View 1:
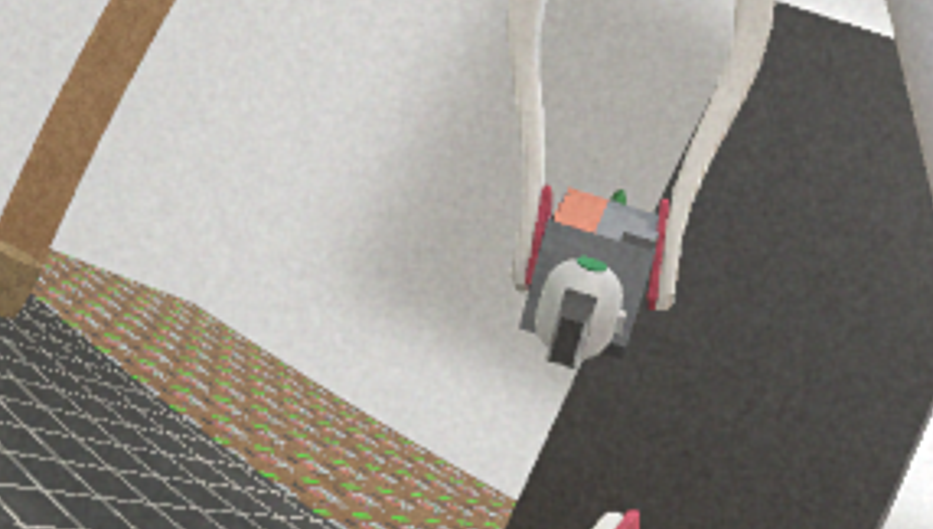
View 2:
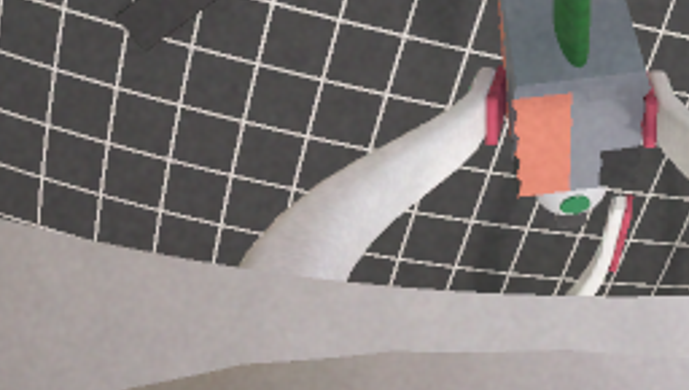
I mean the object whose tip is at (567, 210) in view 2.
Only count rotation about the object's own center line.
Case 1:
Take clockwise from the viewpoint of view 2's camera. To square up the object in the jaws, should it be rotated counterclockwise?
No
